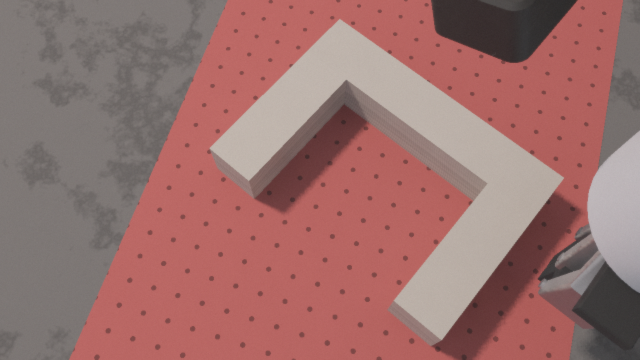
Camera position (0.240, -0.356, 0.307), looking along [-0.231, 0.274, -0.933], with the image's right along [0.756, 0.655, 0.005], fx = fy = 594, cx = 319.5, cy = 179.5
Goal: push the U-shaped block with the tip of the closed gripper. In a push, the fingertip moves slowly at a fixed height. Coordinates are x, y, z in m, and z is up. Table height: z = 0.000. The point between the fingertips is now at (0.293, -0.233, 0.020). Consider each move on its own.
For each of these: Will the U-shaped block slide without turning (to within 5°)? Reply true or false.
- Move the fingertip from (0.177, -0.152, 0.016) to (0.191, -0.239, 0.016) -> true
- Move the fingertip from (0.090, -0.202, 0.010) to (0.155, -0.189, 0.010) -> false
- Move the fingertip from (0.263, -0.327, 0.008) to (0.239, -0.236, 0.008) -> false
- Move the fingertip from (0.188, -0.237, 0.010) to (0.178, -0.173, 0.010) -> true
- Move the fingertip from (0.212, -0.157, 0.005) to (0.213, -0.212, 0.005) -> false
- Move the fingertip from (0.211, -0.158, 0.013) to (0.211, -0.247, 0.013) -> false
